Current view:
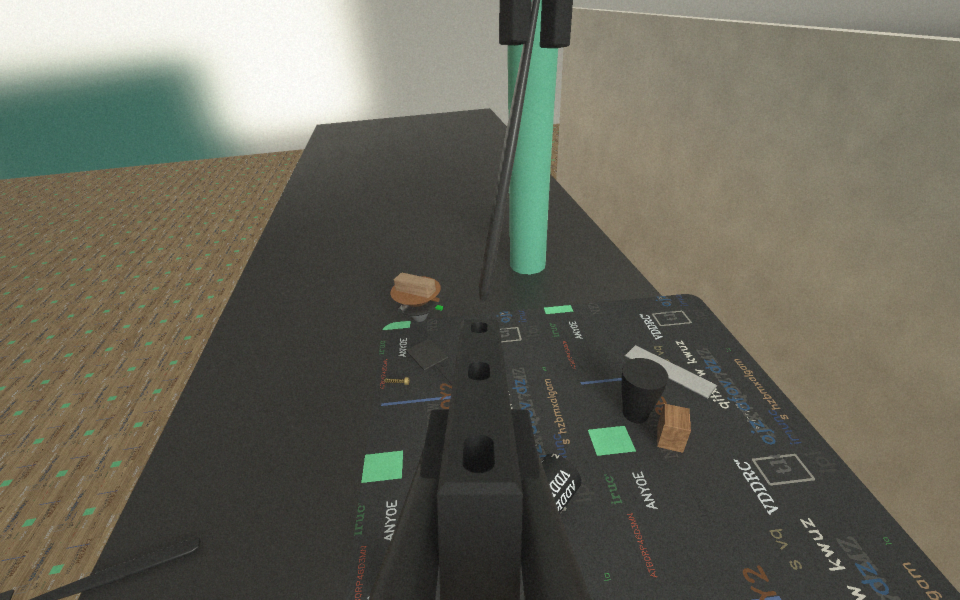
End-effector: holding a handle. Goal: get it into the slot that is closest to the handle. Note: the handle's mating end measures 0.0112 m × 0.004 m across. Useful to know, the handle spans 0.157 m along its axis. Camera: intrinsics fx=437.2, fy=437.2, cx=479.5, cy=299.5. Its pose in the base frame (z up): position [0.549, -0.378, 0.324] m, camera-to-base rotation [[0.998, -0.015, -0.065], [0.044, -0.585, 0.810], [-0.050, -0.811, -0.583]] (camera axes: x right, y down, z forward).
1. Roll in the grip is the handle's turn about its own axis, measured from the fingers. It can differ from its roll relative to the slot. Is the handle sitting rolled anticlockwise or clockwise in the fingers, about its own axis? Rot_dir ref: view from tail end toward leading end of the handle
clockwise
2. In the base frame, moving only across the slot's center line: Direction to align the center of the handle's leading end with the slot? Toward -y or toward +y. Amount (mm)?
0.9 mm -y
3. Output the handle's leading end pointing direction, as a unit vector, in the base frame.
[-0.20, -0.36, -0.91]
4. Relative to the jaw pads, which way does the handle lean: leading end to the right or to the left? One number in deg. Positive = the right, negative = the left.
-13.0
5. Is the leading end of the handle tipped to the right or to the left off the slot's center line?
left
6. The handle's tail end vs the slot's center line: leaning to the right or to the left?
right
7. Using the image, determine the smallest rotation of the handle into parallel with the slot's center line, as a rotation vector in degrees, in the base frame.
[0, -9, 4]
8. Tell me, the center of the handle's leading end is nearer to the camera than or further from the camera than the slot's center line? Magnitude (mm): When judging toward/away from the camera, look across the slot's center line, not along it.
0.9 mm further
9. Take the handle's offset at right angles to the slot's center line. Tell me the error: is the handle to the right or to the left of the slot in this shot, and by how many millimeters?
To the right, 1.3 millimeters
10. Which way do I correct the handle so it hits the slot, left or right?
left
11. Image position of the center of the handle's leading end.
x=482, y=298
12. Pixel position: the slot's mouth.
x=479, y=327
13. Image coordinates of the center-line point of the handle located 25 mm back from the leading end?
x=493, y=236
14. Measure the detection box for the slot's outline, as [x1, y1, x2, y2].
[470, 322, 487, 332]
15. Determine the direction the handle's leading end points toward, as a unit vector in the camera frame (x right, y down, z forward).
[-0.17, 0.95, 0.25]
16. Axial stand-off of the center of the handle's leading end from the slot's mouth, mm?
11.8 mm
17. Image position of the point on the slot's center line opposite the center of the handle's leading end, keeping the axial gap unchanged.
x=479, y=298
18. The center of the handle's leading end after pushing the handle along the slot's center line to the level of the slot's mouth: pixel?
x=482, y=326
